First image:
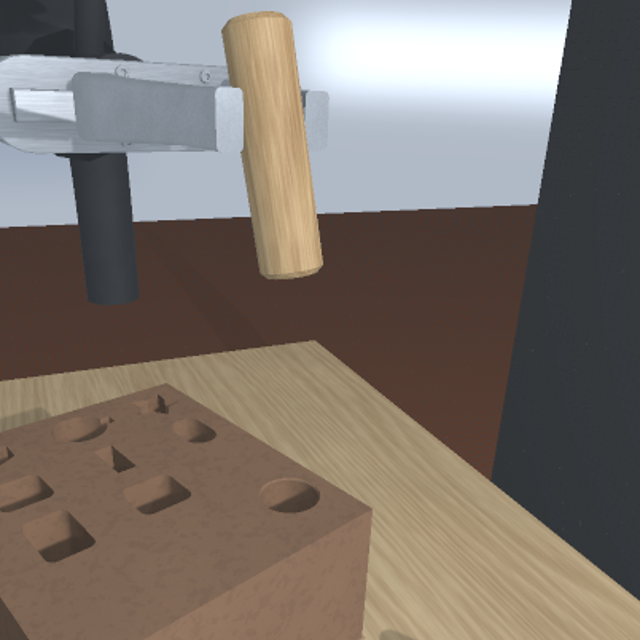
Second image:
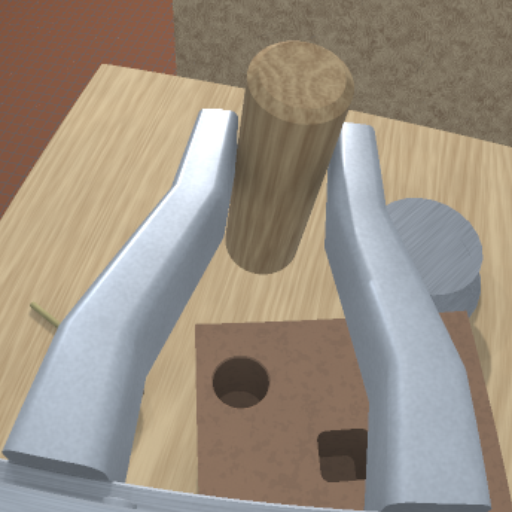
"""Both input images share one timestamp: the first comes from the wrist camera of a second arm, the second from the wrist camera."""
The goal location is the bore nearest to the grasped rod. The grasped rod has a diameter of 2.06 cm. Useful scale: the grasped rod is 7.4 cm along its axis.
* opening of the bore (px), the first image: (289, 494)
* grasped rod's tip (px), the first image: (292, 274)
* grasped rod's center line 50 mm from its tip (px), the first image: (268, 108)
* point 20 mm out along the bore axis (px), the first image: (290, 449)
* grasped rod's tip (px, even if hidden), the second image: (260, 243)
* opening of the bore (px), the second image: (241, 381)
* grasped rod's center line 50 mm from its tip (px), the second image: (285, 145)
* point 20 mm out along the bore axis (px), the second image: (242, 360)
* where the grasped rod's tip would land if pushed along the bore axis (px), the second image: (250, 374)
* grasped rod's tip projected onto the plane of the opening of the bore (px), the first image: (287, 502)
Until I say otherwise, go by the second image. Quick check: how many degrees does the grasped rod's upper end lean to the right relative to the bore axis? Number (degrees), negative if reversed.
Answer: 4
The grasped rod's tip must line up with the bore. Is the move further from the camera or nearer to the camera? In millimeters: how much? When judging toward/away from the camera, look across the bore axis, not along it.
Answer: nearer, 3.7 mm
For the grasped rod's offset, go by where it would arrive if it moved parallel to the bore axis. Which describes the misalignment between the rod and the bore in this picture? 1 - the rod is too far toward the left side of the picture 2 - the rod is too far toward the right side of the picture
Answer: 2
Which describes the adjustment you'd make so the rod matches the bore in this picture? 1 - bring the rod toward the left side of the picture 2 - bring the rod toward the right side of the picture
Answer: 1
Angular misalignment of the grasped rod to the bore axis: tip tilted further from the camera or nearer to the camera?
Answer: further
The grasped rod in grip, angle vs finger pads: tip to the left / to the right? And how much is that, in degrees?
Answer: left, 5°
